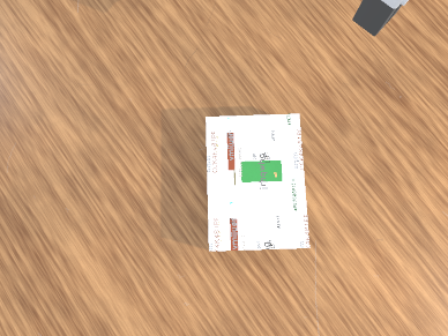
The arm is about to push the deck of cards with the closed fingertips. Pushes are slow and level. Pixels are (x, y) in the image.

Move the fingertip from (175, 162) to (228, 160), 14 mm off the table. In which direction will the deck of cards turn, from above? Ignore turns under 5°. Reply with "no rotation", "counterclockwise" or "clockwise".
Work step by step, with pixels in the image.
In the image, it goes mostly right.
The center of mass is at (254, 182).
The push's line passes above the center of mass.
Pushing right, above the center of mass, turns it clockwise.
Answer: clockwise
